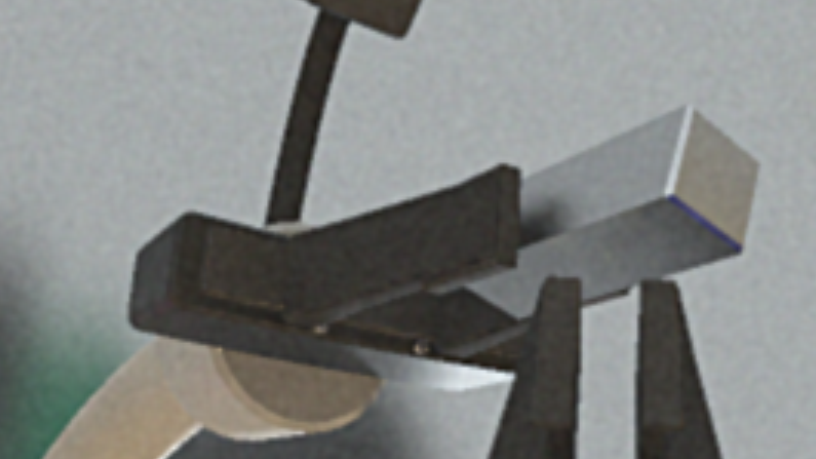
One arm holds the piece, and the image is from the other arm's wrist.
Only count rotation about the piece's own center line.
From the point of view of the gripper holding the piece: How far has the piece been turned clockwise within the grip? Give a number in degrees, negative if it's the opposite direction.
-18

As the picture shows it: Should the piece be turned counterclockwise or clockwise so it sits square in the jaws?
Counterclockwise

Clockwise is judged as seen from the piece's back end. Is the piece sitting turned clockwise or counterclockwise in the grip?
Counterclockwise
